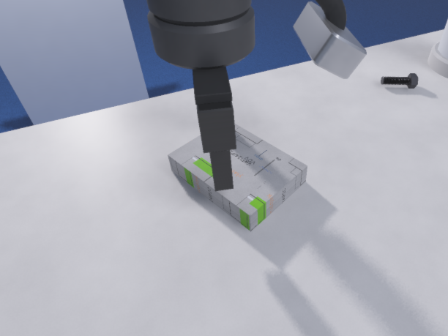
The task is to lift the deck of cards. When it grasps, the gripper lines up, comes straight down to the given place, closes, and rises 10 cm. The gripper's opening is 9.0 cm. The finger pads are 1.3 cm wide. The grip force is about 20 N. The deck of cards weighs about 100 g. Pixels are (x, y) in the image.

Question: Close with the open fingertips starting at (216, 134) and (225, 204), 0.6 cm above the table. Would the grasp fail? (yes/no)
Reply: yes
